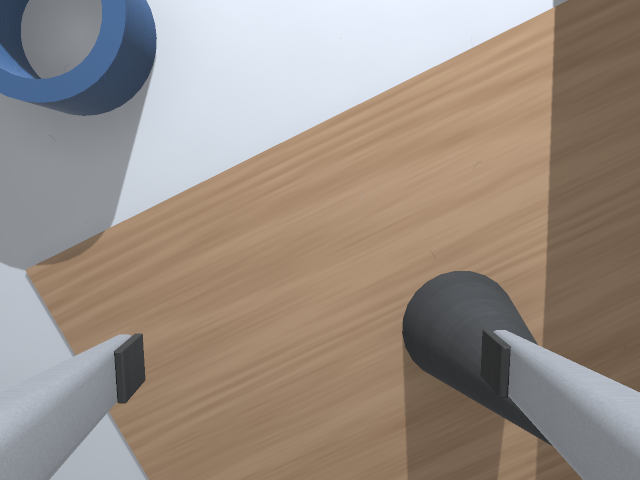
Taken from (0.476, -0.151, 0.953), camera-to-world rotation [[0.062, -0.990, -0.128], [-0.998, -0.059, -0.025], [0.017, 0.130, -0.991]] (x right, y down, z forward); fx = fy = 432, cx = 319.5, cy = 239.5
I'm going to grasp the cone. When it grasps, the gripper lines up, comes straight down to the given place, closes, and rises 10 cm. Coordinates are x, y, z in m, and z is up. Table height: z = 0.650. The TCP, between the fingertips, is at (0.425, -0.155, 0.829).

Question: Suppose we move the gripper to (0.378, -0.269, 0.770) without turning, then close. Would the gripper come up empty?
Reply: No.
